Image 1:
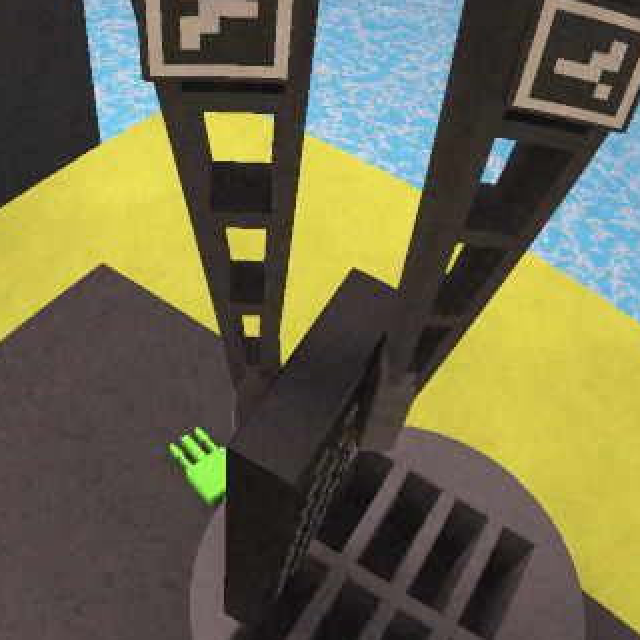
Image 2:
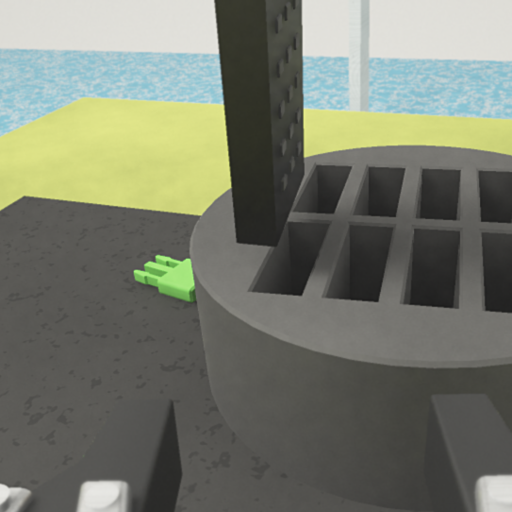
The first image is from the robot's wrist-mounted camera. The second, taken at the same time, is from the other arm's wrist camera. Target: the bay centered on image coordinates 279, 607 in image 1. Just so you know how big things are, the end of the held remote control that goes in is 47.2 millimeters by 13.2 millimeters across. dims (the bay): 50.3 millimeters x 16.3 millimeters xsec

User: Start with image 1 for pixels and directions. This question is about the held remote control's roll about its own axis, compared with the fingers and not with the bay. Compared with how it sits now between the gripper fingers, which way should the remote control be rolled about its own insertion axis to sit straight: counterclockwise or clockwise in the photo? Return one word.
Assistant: counterclockwise
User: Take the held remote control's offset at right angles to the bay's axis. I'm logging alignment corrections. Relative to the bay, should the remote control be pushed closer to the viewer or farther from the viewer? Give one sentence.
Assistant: It should be pushed closer to the viewer.
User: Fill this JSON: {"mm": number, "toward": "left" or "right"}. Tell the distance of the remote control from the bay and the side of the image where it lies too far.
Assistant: {"mm": 6, "toward": "left"}
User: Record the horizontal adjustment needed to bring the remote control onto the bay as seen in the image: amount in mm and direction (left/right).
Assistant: 6 mm right
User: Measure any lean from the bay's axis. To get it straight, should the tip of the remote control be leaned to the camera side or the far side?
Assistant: Lean it 6° to the camera side.
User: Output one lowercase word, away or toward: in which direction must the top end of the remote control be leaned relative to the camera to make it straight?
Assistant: away
